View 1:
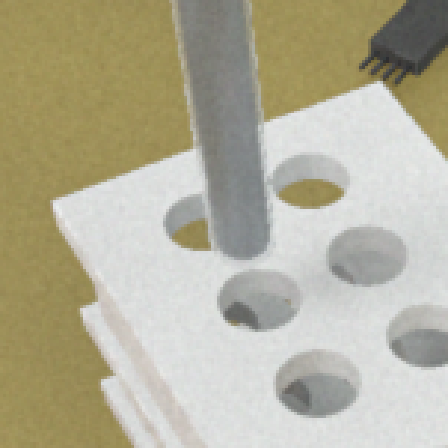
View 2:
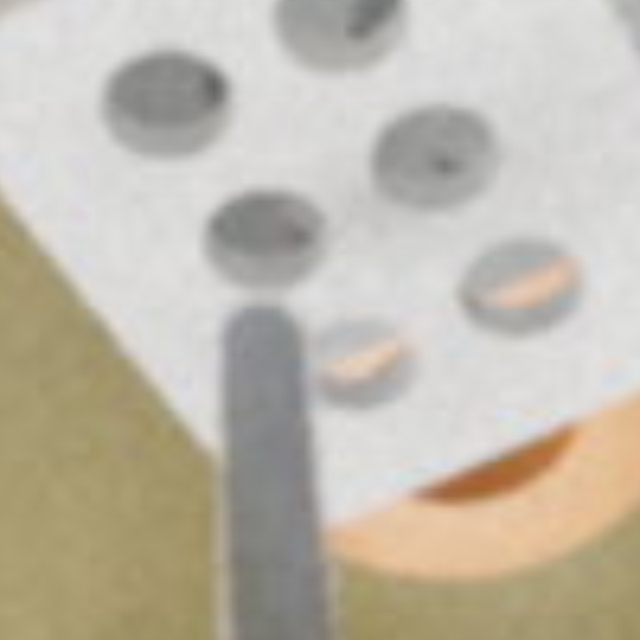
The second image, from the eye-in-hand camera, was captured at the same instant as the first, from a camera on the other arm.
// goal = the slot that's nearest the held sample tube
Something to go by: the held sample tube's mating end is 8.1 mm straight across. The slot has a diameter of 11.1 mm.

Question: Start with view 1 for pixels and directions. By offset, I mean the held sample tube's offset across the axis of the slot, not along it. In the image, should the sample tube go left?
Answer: No
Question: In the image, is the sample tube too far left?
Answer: Yes
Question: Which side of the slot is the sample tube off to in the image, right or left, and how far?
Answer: Left, 1.1 mm
